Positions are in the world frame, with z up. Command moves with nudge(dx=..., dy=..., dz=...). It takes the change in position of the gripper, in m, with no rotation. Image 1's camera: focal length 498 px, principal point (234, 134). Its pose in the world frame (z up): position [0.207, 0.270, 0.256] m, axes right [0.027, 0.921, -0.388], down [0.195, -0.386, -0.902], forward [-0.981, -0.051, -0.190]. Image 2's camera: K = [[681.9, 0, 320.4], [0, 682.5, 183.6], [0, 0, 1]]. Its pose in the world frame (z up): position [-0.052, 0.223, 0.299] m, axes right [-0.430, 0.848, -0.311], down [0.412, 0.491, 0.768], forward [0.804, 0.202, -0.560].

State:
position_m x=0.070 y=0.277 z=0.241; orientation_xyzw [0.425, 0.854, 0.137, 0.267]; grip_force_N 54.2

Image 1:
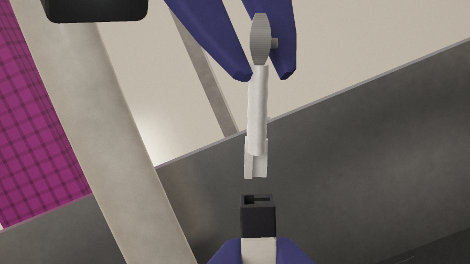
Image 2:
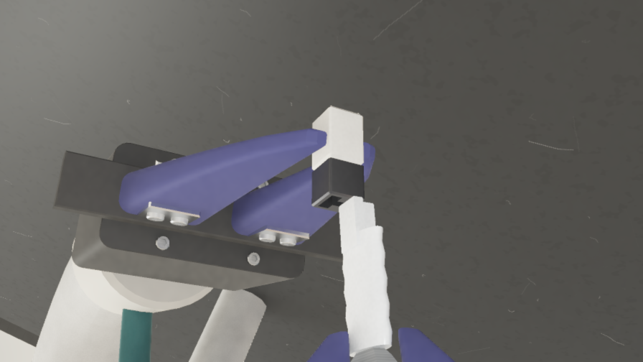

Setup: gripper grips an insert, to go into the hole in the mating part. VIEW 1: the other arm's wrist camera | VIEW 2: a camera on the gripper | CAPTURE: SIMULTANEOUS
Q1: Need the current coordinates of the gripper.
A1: x=0.070 y=0.277 z=0.241
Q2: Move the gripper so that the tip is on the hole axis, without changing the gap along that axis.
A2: nudge(dx=0.010, dy=0.000, dz=0.000)
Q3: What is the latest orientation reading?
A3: [0.425, 0.854, 0.137, 0.267]
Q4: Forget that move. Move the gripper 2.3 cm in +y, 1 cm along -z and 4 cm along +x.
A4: nudge(dx=0.040, dy=0.023, dz=-0.010)
